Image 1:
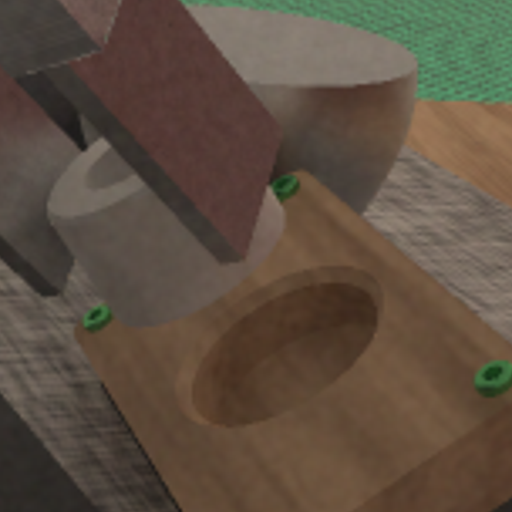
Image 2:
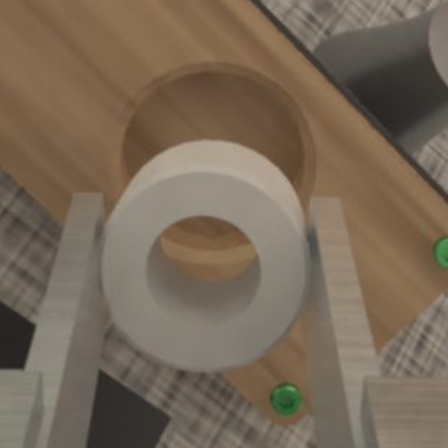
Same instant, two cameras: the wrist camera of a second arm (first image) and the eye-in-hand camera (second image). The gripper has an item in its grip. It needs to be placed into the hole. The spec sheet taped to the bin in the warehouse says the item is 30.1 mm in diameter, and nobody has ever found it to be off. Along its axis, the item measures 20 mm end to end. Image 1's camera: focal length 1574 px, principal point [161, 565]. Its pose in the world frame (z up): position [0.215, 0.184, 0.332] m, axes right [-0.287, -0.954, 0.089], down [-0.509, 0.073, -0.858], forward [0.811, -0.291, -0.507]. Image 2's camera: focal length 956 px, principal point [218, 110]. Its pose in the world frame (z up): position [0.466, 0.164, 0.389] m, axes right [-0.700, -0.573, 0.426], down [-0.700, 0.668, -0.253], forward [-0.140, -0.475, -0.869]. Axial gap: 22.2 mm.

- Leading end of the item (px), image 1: [197, 262]
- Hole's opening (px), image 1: [276, 344]
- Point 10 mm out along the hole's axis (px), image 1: [248, 297]
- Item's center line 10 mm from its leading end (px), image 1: [164, 209]
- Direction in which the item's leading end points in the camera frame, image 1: [0.51, 0.68, 0.52]
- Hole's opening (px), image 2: [212, 165]
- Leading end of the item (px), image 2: [210, 233]
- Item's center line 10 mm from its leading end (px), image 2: [206, 251]
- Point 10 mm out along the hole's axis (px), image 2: [212, 179]
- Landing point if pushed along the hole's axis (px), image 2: [210, 194]
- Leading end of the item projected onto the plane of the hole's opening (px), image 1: [263, 367]
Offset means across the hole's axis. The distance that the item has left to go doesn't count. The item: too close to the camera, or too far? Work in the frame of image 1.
Too close
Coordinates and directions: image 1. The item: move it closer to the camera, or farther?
Farther
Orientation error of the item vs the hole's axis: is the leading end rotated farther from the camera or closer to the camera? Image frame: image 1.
Closer
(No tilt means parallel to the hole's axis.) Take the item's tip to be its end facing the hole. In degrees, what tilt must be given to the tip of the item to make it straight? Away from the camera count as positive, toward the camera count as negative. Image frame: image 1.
+4°
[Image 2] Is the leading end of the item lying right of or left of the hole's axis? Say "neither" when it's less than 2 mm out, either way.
neither
